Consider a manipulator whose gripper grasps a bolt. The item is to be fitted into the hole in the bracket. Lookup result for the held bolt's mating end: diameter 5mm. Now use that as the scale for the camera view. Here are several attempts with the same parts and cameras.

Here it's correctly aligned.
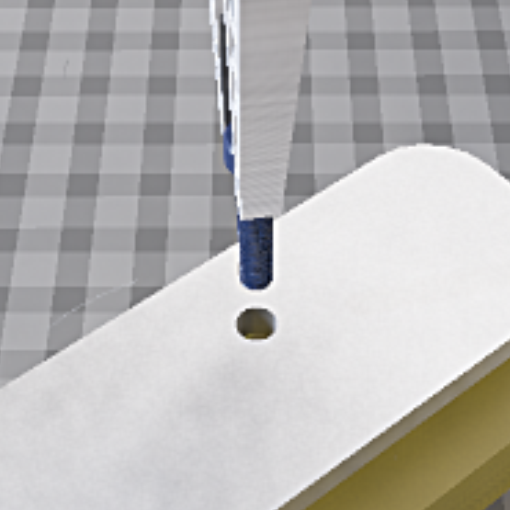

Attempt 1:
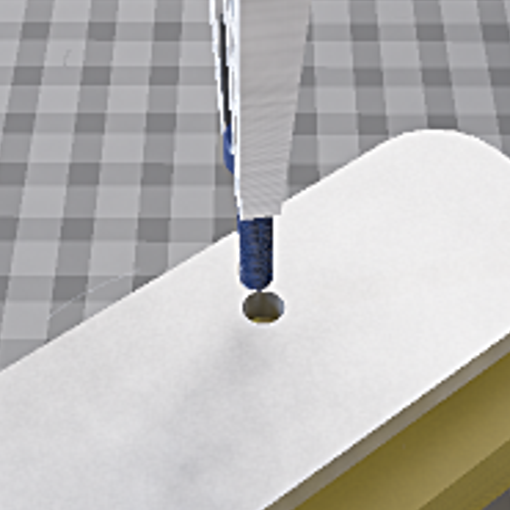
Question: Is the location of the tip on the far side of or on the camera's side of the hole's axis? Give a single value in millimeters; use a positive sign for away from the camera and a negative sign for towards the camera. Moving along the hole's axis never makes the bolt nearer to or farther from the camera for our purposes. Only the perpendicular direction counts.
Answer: 0
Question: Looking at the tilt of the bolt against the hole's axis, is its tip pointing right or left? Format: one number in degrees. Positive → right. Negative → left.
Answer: 0
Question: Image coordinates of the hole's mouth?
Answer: [263, 307]
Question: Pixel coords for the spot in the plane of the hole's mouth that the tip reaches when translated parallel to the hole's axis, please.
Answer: [255, 309]

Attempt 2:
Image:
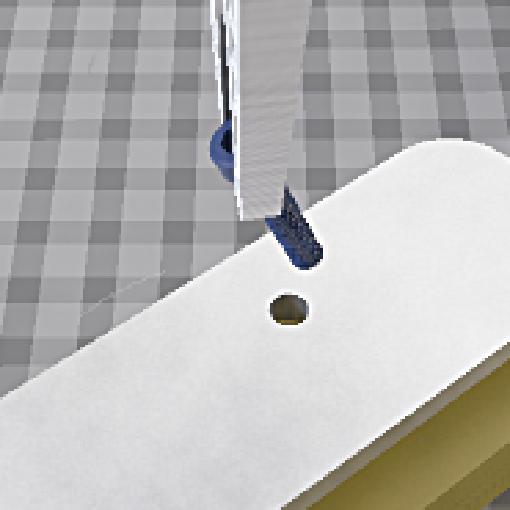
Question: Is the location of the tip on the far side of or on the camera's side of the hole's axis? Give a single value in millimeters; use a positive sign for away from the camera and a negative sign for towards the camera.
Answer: -3
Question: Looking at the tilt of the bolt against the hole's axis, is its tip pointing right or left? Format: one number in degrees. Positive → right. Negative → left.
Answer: 20
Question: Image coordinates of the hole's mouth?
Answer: [289, 309]
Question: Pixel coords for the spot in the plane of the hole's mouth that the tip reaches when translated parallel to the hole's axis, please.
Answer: [303, 325]

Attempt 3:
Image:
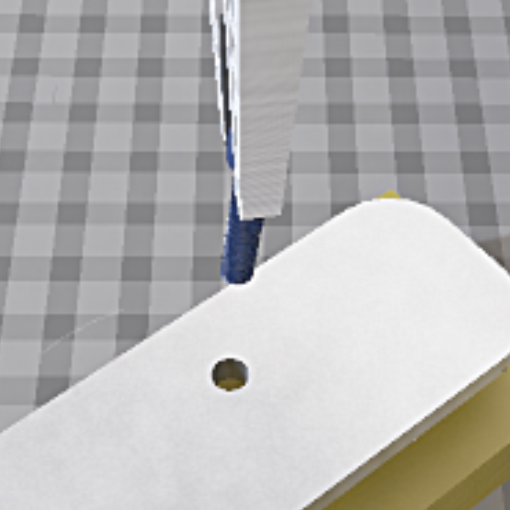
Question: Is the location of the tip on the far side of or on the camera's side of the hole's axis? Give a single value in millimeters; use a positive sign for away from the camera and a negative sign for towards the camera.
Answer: 1
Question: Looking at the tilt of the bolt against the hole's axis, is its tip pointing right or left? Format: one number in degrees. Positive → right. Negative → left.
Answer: -7
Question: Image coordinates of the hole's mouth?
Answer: [230, 374]
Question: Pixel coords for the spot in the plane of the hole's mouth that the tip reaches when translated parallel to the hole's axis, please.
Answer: [239, 370]

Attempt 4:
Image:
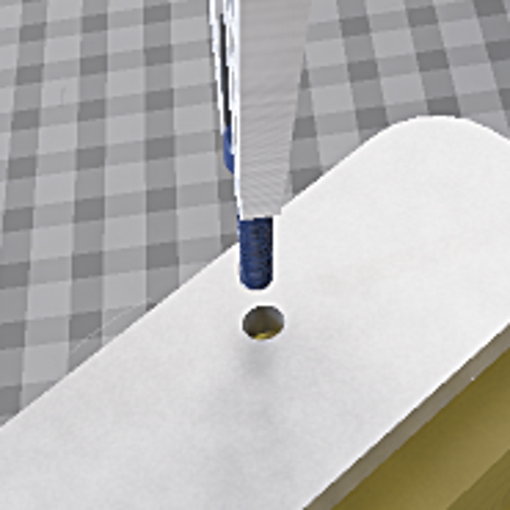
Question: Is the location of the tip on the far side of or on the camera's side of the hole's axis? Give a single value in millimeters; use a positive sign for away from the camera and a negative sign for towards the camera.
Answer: 3
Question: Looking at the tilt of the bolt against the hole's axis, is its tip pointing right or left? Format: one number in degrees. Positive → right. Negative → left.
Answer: -7
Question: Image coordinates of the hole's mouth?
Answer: [263, 322]
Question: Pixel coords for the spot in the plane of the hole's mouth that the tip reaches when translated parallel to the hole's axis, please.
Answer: [261, 305]

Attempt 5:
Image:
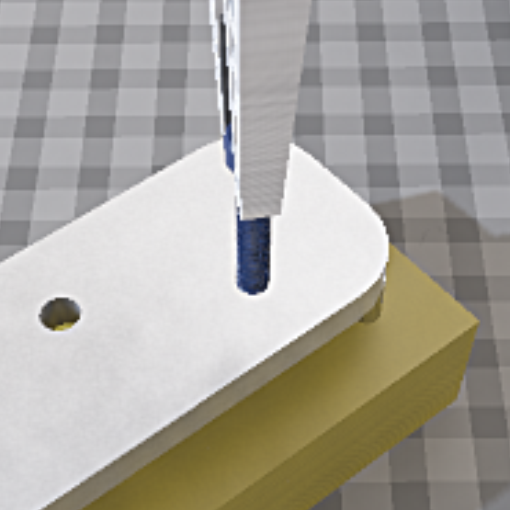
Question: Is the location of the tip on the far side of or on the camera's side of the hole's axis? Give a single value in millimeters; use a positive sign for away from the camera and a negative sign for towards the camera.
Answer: -8
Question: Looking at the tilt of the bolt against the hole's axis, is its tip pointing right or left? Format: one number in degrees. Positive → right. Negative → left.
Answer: -2
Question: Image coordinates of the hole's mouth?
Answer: [60, 314]
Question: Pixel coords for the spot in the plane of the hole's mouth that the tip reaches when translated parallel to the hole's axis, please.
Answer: [253, 324]

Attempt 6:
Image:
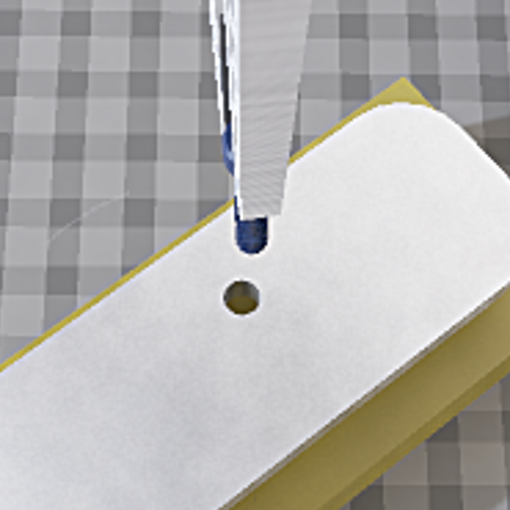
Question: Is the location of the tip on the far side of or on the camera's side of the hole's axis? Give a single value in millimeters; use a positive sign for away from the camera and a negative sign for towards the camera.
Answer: -2
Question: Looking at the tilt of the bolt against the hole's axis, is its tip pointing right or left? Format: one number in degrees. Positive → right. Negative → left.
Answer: 0
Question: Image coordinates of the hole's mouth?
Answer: [242, 297]
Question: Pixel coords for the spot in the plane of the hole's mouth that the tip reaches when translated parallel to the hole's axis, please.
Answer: [250, 306]

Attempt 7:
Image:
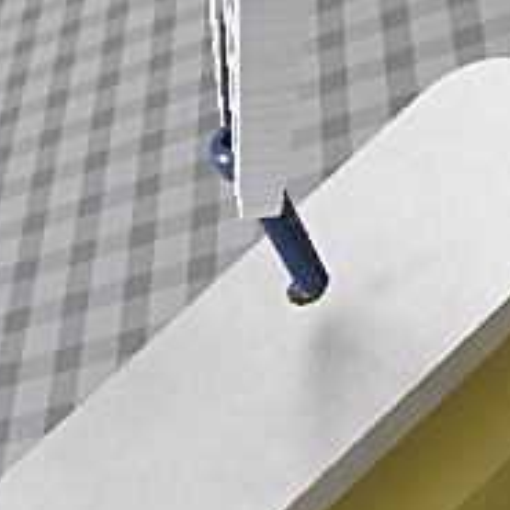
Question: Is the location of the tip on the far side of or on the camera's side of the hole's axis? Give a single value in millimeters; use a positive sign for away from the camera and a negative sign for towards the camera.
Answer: -5
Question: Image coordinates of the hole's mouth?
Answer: [307, 288]
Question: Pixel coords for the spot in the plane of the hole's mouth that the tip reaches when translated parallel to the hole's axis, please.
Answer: [326, 306]
